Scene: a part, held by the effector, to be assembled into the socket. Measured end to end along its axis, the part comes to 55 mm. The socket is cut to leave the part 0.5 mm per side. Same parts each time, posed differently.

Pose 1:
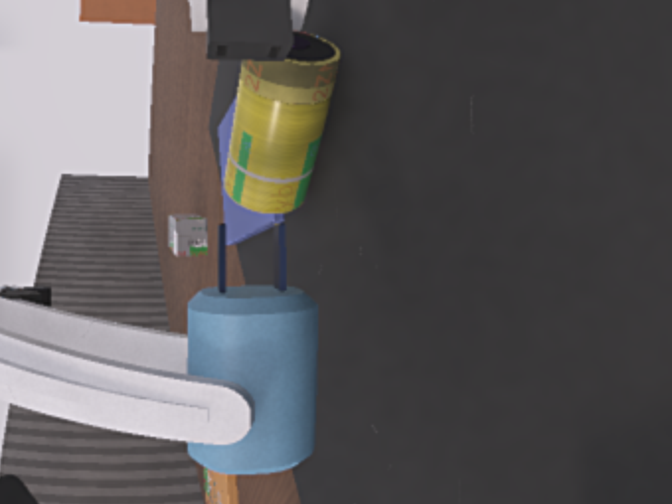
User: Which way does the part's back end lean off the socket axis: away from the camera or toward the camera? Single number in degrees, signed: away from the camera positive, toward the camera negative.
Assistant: 0
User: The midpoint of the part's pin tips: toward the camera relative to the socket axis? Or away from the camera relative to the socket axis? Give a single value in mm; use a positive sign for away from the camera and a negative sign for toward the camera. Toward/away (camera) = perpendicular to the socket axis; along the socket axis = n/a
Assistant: 0.1
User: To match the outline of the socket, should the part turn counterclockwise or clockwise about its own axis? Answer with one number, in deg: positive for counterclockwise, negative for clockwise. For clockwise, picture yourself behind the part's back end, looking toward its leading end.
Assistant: 0

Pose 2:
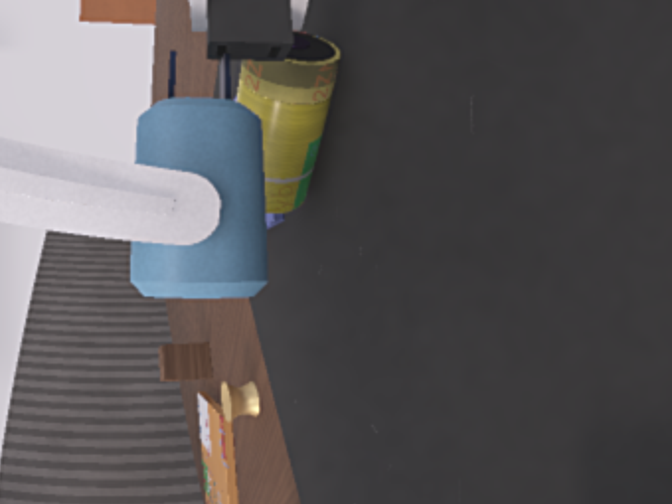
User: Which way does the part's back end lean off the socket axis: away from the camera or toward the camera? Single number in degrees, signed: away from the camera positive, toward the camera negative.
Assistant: -7
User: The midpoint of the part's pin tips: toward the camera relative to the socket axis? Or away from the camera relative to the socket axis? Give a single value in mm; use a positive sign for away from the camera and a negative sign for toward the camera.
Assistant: 0.7
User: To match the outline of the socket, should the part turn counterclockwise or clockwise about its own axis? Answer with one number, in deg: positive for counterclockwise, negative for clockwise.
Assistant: 4

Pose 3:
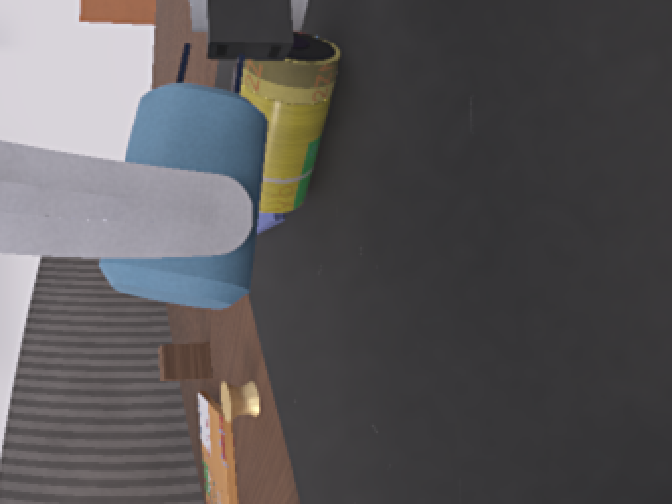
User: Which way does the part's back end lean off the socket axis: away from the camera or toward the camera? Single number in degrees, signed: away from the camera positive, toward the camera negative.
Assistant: -15
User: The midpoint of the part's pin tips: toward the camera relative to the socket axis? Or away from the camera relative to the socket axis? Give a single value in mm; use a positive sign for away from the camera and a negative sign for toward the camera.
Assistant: -2.5
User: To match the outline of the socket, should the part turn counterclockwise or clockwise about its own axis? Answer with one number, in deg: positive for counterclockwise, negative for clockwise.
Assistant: 4

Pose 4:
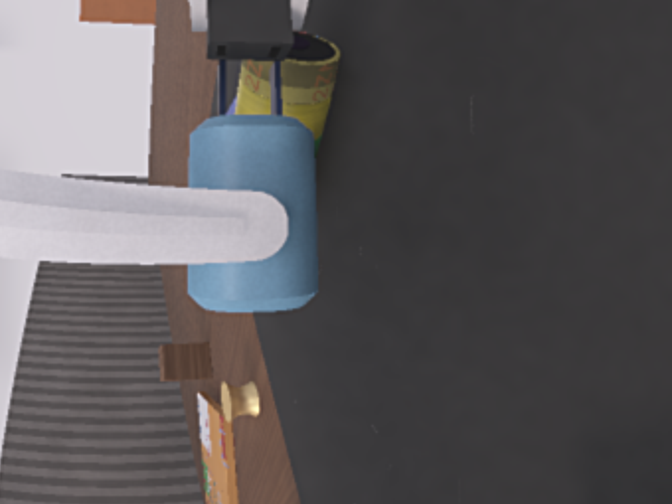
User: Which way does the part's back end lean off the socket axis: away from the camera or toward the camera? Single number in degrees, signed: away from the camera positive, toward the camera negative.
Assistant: 0
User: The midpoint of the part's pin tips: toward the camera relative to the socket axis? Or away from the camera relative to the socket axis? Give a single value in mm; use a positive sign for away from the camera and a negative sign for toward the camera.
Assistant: 0.0
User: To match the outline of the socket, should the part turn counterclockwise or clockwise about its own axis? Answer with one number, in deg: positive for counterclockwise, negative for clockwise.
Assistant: 0

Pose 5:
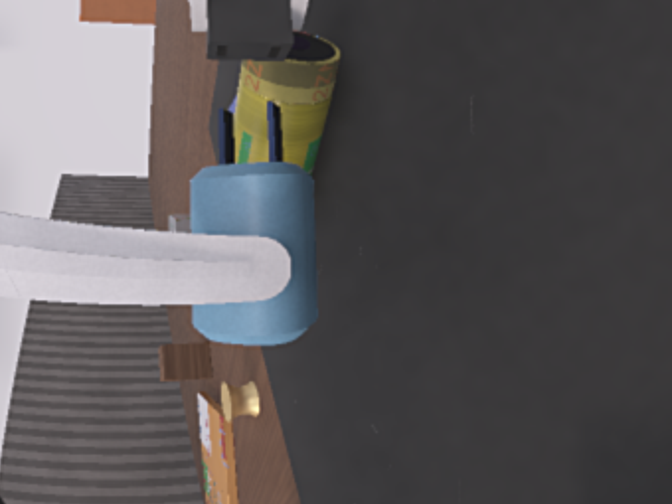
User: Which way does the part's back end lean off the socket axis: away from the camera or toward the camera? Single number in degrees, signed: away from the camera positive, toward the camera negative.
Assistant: 2
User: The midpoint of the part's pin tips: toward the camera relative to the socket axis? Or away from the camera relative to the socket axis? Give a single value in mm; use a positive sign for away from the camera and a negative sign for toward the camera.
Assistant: 6.9
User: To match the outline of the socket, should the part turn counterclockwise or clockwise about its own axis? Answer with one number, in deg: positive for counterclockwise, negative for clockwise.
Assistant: -29

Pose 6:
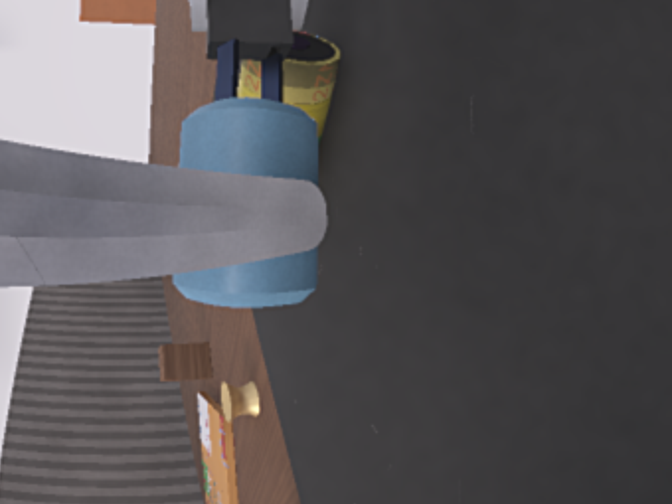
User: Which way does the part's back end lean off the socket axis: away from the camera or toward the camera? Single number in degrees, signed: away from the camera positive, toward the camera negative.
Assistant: -1
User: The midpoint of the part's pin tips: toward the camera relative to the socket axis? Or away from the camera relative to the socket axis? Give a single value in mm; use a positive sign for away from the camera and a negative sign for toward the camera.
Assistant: -4.6
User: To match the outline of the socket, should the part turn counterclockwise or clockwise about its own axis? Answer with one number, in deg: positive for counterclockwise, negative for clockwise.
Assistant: 30

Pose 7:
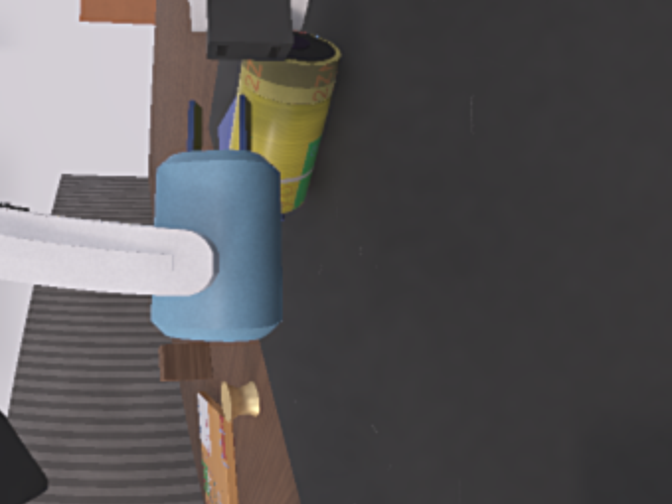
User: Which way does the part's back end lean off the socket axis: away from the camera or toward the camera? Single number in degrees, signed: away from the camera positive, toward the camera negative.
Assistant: -4
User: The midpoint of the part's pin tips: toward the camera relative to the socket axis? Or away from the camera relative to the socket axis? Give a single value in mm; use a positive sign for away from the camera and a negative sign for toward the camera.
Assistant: 5.7
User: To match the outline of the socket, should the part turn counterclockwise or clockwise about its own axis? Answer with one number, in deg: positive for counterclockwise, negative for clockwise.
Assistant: -21

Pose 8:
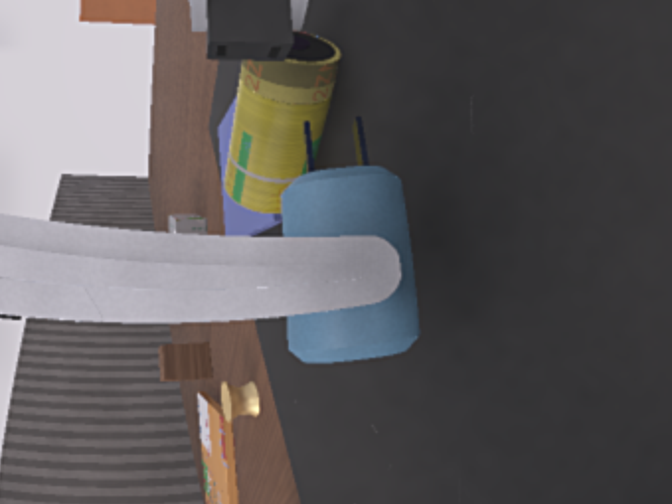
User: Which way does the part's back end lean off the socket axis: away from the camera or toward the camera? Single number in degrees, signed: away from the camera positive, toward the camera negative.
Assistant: -11
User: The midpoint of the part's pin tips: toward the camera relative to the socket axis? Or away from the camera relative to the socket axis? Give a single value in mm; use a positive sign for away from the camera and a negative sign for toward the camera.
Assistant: 9.0
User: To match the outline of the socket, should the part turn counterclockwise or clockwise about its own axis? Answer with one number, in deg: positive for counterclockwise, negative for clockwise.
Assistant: -11
